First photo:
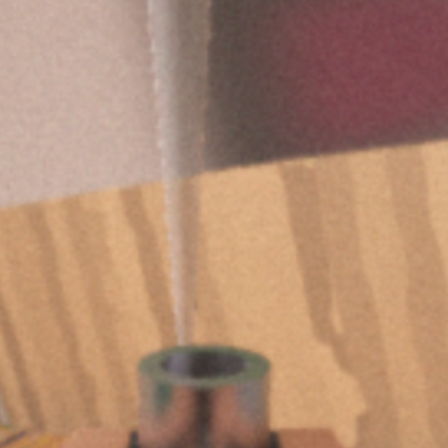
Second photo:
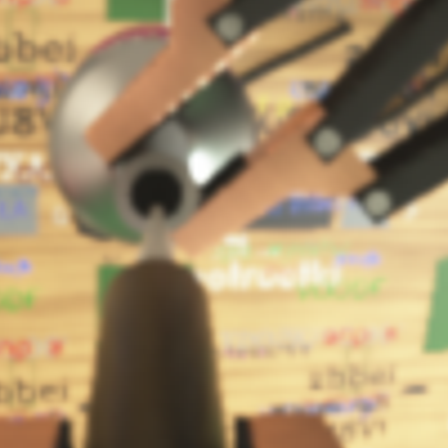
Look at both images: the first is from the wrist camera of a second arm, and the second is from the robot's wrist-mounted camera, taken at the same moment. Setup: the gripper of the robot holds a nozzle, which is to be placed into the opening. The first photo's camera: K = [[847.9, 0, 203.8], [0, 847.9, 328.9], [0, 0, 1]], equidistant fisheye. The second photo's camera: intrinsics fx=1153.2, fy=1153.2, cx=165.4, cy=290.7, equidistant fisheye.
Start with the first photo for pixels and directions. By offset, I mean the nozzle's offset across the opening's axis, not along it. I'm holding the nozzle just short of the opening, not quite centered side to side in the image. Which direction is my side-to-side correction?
Rightward.
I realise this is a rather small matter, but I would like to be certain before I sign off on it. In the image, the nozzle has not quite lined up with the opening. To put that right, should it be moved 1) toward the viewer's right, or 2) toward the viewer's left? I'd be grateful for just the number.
1
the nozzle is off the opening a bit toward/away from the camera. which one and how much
away, 1.8 mm
